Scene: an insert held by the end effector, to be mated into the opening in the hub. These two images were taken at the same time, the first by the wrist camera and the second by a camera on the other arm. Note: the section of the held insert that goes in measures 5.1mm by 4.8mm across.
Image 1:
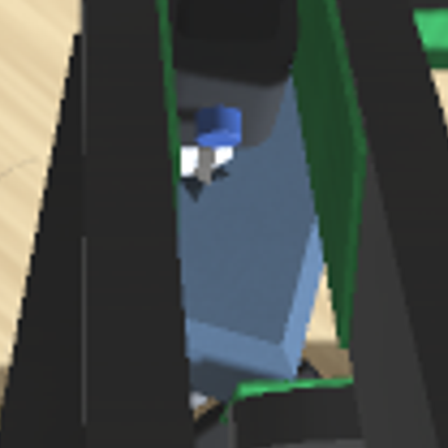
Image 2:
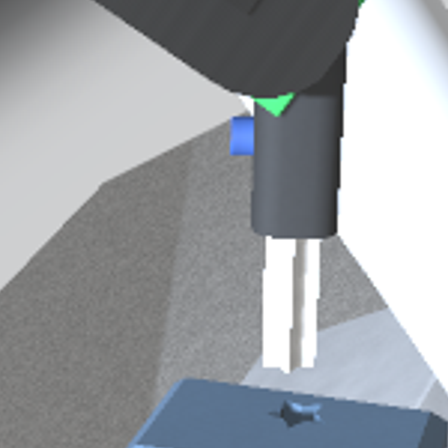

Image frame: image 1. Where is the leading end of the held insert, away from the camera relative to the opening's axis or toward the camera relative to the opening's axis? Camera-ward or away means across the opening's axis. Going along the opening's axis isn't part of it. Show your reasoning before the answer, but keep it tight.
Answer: Image 1: tip at [198, 158], opening at [193, 165]
Image 2: tip at [287, 362], opening at [296, 413]
Let g be the gap along the axis, d the offset away from image 1's camera, and s the offset to the right in image 1
s ≈ 0.3 mm
In image 1 it looks 0.7 mm out along the axis: 0.31 g + 0.95 d = 0.7
In image 2 it looks 4.9 mm out along the axis: 0.9 g - 0.06 d - 0.44 s = 4.9
Solving: g = 5.5 mm, d = -1.1 mm
Final answer: toward
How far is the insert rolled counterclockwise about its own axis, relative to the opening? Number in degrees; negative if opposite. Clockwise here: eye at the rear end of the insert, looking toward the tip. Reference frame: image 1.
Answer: 15
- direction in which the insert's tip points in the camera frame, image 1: [-0.06, 0.41, 0.91]
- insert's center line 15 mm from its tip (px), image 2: [293, 216]
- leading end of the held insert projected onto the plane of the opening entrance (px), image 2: [285, 413]
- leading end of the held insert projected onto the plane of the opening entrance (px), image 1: [194, 178]
